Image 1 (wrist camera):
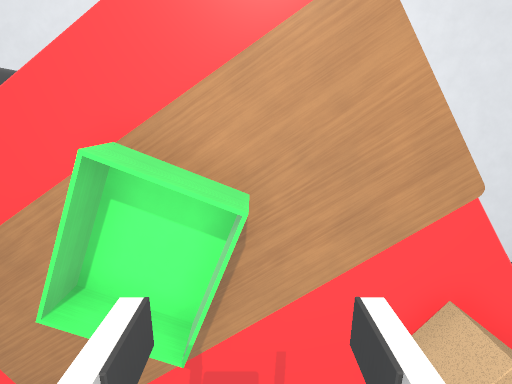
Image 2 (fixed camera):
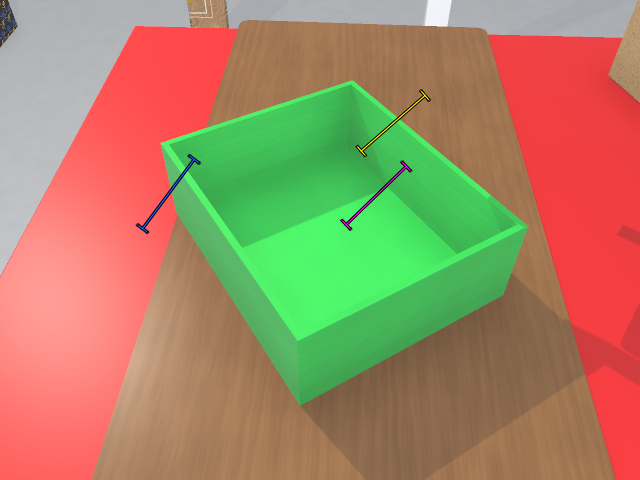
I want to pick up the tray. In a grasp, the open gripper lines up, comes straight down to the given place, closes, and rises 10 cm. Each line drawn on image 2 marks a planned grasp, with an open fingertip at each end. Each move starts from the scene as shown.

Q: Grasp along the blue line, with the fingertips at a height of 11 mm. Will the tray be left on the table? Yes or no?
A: Yes

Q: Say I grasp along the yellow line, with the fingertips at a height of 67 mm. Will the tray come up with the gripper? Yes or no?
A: No
